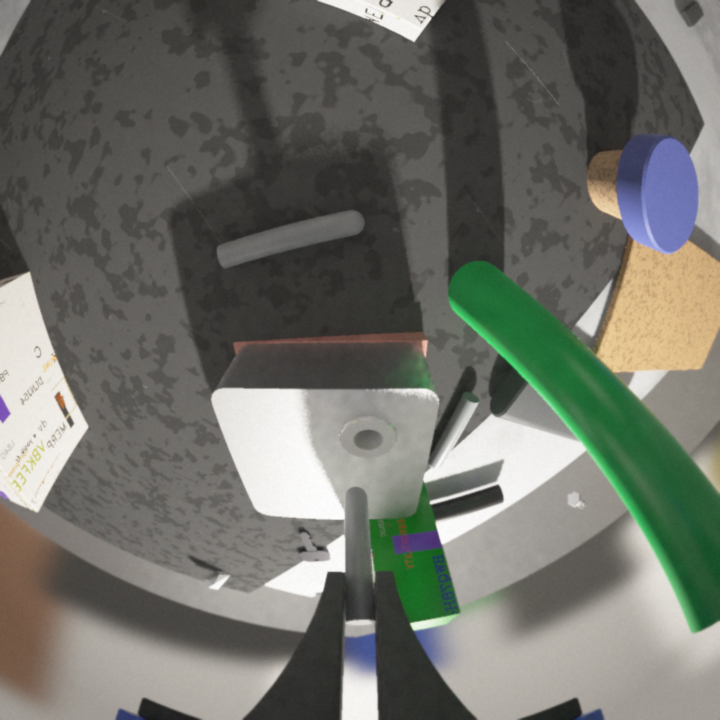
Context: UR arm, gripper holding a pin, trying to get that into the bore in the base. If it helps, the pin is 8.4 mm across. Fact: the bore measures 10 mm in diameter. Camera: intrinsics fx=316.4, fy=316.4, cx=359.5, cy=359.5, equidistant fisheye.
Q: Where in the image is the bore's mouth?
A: (368, 440)
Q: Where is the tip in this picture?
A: (355, 488)
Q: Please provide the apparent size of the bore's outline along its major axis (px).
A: 29 px
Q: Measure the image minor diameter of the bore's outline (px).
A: 20 px
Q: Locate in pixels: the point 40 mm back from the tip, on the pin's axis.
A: (359, 593)
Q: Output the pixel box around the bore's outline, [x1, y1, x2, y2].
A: [353, 429, 383, 449]
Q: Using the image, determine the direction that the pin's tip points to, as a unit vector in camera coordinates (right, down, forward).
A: [-0.04, -0.53, 0.85]
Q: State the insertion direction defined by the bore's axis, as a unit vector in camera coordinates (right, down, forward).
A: [0.00, -0.53, 0.85]
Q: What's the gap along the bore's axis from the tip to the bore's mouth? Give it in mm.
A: 6.6 mm
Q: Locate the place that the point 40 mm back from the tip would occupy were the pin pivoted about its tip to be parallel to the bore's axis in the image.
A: (354, 593)
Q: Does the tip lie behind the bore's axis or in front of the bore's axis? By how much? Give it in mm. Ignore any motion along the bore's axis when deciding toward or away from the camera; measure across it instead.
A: Behind, 19.1 mm
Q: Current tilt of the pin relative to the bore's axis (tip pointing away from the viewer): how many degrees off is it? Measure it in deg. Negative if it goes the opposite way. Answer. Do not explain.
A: -0.4
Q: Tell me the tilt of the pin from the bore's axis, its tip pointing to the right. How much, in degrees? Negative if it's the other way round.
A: -2.3
